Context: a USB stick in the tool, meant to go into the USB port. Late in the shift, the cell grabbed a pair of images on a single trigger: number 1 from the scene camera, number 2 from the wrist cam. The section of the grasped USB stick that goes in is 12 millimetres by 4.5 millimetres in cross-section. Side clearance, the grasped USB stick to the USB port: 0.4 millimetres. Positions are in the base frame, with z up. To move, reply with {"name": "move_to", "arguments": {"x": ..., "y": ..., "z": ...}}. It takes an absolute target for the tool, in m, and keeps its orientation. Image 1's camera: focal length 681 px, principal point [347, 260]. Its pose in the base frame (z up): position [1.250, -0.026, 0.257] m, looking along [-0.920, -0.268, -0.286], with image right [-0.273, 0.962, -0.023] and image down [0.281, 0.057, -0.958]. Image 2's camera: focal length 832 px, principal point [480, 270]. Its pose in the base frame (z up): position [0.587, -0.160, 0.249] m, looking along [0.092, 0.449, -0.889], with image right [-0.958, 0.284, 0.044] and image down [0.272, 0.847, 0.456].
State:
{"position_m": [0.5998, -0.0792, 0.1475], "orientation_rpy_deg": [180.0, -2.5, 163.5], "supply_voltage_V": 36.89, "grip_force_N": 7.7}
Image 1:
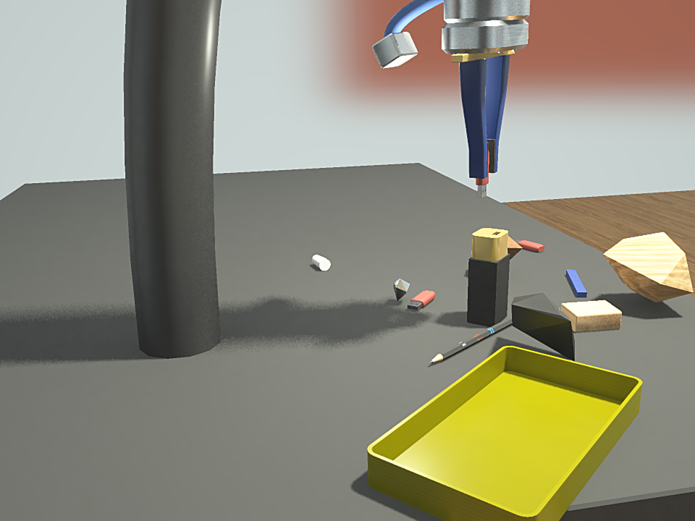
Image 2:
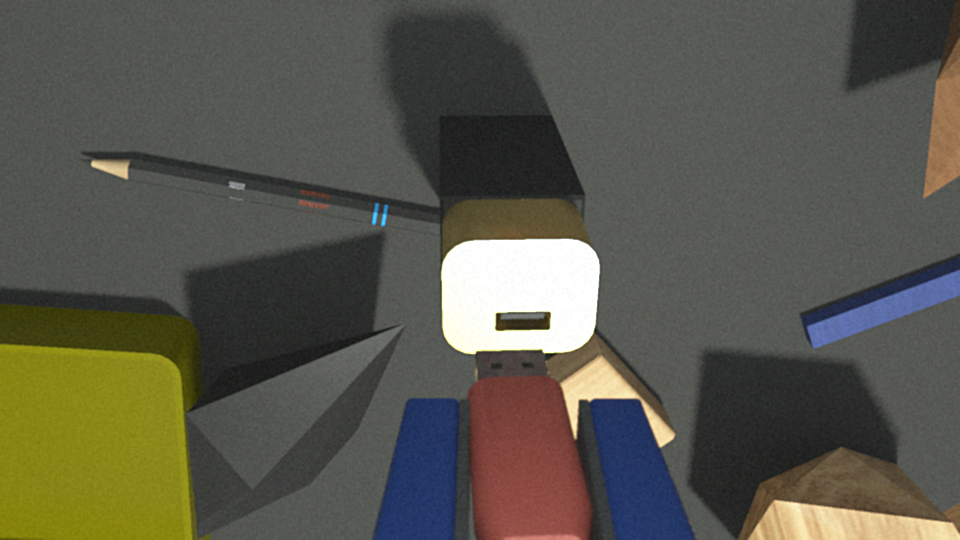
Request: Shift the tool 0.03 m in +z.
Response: {"name": "move_to", "arguments": {"x": 0.5998, "y": -0.0792, "z": 0.1775}}

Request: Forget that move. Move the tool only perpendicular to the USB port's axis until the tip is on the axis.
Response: {"name": "move_to", "arguments": {"x": 0.5979, "y": -0.0644, "z": 0.1475}}
